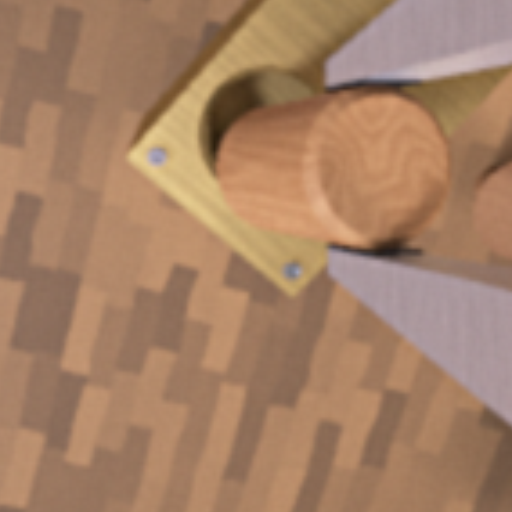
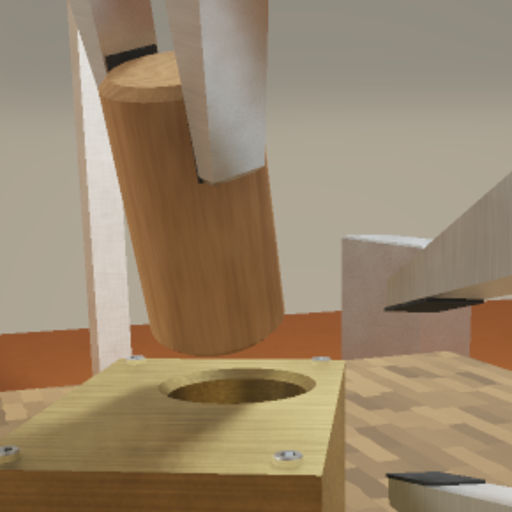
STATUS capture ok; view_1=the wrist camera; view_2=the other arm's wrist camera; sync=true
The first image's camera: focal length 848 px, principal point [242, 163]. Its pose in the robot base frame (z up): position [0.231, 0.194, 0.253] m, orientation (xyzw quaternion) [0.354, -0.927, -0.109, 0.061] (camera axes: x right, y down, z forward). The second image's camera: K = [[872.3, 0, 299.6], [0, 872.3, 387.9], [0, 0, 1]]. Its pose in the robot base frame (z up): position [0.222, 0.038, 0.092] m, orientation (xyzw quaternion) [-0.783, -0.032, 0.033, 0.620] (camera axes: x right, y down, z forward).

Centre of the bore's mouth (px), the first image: [267, 134]
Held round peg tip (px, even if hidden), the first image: [273, 168]
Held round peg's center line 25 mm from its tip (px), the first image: [316, 167]
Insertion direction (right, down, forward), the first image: [-0.04, -0.25, 0.97]
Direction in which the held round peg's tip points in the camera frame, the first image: [-0.32, 0.01, 0.95]
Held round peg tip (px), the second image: [219, 325]
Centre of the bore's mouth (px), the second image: [237, 384]
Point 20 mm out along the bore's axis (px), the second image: [234, 291]
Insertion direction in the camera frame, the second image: [0.01, 0.97, 0.23]
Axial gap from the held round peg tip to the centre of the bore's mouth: 12.2 mm
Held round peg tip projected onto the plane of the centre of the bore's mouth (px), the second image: [221, 380]
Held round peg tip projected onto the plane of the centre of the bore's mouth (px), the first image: [270, 156]
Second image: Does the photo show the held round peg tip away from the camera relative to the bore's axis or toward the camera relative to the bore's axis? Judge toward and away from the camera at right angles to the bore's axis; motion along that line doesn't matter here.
Away
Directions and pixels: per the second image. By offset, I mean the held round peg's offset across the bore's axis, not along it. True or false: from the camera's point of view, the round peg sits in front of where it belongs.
False
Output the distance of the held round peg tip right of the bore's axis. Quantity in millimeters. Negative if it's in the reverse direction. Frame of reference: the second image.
-3.5
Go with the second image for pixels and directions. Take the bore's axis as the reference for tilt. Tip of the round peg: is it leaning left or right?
Right.
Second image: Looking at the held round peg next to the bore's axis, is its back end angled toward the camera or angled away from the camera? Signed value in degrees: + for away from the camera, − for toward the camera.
-20.9
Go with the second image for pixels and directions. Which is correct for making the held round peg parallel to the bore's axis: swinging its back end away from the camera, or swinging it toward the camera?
Away
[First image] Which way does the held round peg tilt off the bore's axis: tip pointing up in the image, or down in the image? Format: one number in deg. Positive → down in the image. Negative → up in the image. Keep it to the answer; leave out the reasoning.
14.0
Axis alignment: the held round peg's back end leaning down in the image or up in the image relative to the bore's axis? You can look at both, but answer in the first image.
Up
